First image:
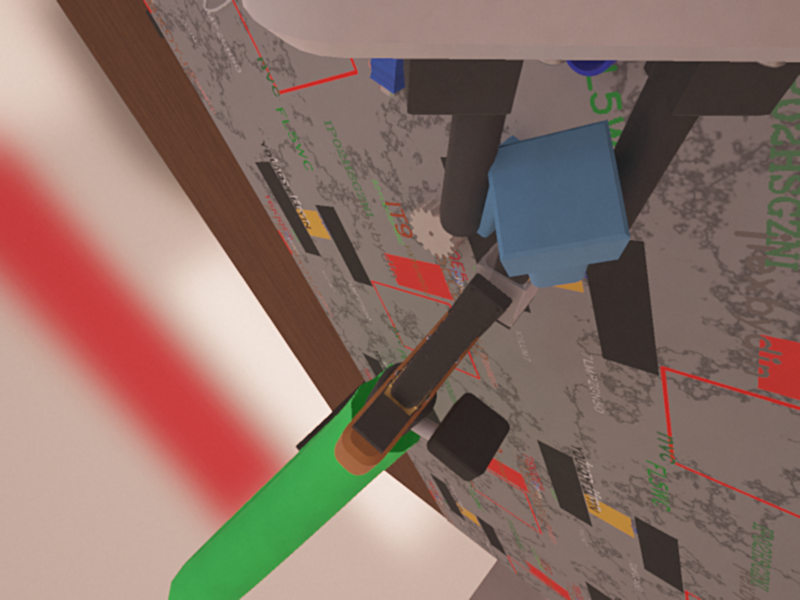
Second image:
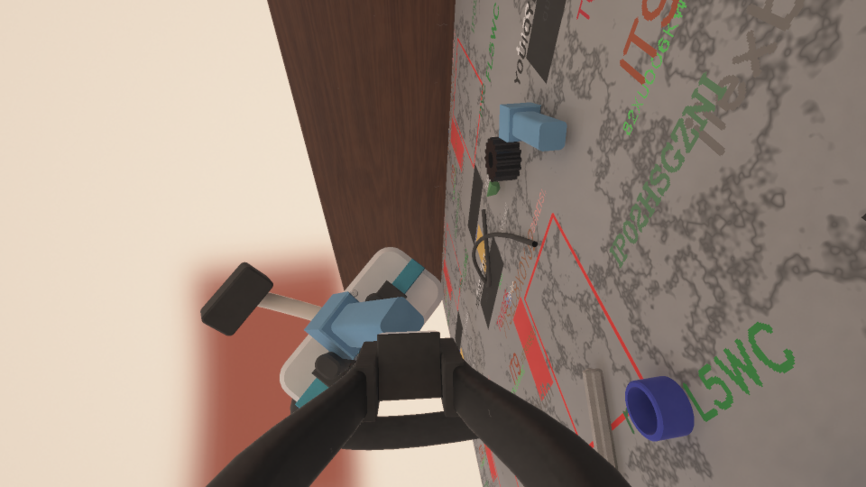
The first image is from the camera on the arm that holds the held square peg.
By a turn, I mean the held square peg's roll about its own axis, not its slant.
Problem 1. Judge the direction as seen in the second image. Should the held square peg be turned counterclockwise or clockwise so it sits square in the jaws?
Counterclockwise
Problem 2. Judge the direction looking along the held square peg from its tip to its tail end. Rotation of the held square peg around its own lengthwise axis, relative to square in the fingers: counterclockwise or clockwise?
Clockwise
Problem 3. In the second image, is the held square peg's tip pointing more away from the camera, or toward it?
Toward
